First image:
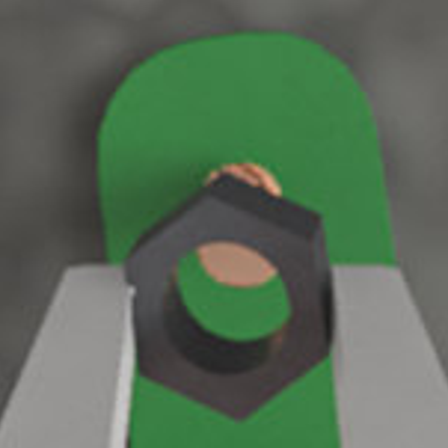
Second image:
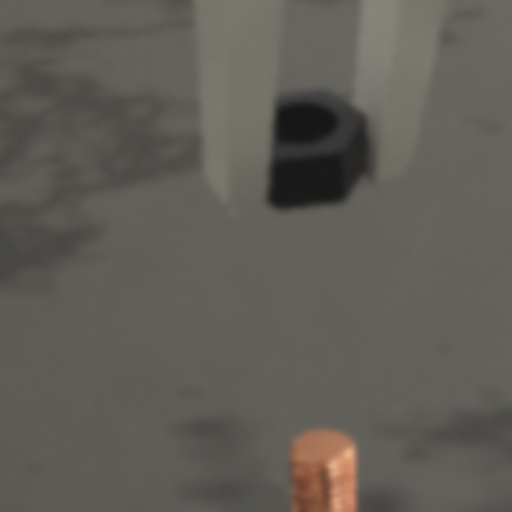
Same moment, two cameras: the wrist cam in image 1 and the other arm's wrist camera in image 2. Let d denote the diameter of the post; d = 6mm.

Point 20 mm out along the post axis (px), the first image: x=242, y=284
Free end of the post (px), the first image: x=241, y=239
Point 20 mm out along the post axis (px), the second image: x=315, y=243
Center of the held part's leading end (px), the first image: x=239, y=276
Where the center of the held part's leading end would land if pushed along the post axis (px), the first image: x=238, y=220
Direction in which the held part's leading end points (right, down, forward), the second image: [0.04, 0.72, 0.69]
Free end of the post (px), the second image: x=321, y=445
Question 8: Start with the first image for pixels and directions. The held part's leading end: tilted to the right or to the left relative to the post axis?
Right
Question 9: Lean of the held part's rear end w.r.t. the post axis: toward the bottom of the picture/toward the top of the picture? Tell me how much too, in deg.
10 deg down
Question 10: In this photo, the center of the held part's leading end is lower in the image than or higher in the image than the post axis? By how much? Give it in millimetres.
1.2 mm higher
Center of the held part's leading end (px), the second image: x=304, y=176
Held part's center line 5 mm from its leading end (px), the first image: x=225, y=308
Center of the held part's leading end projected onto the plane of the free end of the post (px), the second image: x=313, y=440
